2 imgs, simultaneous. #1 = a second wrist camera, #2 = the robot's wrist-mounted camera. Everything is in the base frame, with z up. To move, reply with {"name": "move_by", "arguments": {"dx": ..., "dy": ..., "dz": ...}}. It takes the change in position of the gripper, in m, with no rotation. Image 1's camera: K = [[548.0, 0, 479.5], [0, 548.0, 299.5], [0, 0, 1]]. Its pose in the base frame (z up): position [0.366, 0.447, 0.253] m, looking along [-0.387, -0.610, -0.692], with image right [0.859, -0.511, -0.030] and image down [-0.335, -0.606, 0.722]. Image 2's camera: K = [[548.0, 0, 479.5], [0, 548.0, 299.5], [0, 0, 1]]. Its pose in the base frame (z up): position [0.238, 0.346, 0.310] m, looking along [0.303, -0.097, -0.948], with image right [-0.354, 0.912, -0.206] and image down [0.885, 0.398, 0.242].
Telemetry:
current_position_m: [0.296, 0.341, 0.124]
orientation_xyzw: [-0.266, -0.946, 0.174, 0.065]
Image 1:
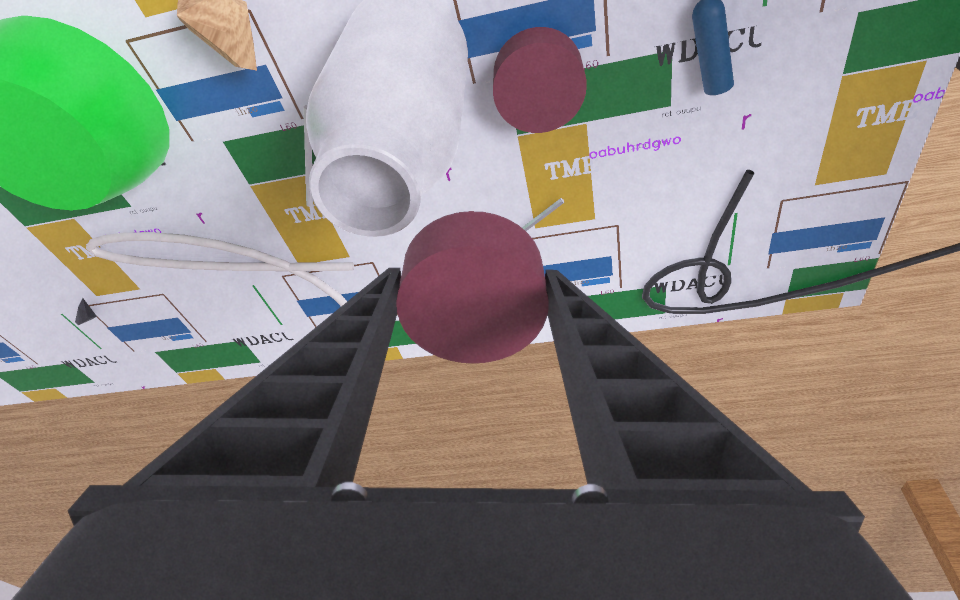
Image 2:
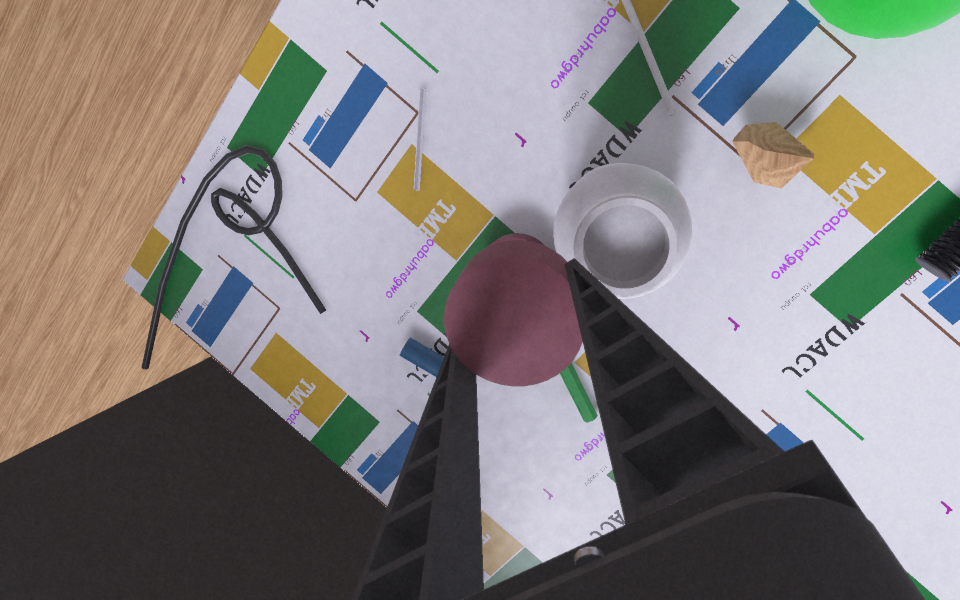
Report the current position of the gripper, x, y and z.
[0.296, 0.341, 0.124]

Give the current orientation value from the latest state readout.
[-0.266, -0.946, 0.174, 0.065]
